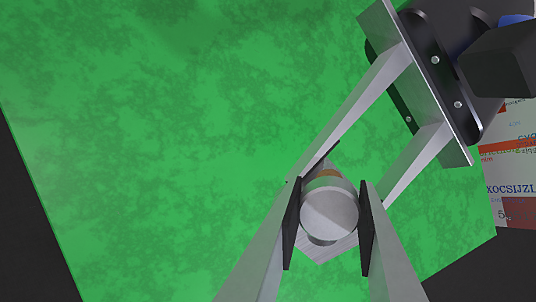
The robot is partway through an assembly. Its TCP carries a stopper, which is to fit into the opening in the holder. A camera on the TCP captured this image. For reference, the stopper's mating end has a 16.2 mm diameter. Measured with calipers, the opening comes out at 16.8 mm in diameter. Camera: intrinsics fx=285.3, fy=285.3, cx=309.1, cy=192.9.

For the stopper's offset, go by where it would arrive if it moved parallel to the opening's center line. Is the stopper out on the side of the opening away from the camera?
No

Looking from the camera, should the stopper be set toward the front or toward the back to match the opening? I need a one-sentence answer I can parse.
It should be set toward the back.

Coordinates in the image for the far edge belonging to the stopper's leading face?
(328,194)

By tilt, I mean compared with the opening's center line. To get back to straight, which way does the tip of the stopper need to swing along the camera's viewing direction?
Toward the camera

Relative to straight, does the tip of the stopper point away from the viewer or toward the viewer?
away

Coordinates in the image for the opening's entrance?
(322,235)

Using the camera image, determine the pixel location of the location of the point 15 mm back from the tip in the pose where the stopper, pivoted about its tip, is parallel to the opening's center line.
(327,202)

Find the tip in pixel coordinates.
(328,181)

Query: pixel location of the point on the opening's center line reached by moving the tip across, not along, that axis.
(322,237)

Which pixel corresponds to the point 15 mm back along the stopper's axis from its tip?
(328,197)

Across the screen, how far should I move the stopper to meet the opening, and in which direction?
1 mm to the left

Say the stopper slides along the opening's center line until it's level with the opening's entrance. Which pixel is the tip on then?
(329,179)

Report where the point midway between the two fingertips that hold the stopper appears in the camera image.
(329,197)
